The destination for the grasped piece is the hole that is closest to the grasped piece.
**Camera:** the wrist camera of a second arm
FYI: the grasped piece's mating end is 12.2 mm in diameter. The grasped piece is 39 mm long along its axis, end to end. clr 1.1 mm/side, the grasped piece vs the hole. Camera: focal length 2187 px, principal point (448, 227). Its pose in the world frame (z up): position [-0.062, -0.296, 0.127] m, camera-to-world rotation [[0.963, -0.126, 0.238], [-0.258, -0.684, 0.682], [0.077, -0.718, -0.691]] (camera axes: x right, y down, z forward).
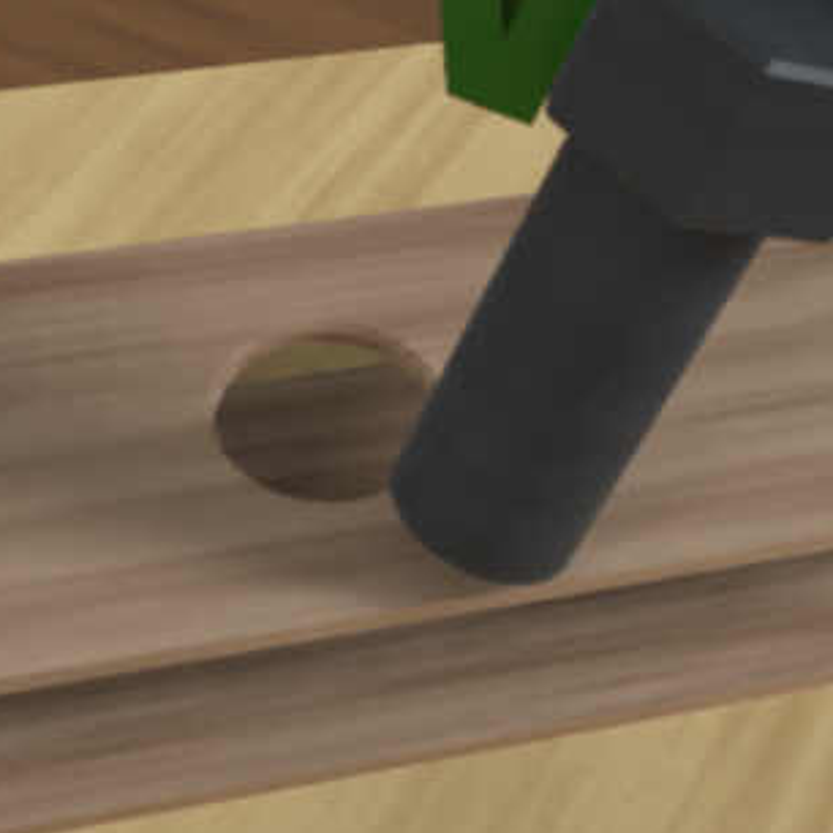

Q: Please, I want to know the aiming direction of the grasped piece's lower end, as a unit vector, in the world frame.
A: [-0.34, -0.07, -0.94]
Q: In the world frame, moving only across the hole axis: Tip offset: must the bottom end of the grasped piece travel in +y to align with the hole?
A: Yes
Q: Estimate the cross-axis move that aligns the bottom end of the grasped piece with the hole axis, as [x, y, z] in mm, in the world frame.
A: [-6.9, 11.6, 0.0]
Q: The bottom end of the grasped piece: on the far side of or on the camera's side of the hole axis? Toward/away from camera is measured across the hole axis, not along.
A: Camera's side
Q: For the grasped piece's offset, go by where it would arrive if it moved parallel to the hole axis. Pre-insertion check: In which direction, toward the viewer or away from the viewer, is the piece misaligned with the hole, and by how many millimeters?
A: Toward the viewer, 8.8 mm
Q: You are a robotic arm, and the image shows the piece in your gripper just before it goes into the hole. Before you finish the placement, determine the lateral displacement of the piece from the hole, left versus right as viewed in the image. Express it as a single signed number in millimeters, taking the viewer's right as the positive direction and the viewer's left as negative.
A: +10.2 mm
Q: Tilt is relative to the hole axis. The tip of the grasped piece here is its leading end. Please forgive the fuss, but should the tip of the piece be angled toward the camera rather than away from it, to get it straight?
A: No
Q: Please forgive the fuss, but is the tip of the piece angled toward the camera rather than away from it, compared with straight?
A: Yes
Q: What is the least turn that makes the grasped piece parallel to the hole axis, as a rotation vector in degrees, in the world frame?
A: [4, -20, 0]
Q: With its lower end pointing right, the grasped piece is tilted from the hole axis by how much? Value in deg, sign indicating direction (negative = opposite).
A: -18
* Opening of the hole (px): (327, 408)
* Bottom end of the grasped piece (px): (482, 509)
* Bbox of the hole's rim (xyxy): [214, 326, 439, 496]
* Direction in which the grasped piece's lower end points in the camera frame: [-0.38, 0.76, 0.52]
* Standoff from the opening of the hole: 2.3 mm
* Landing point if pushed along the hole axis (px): (479, 533)
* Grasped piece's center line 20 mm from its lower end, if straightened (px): (515, 276)
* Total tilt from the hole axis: 20°
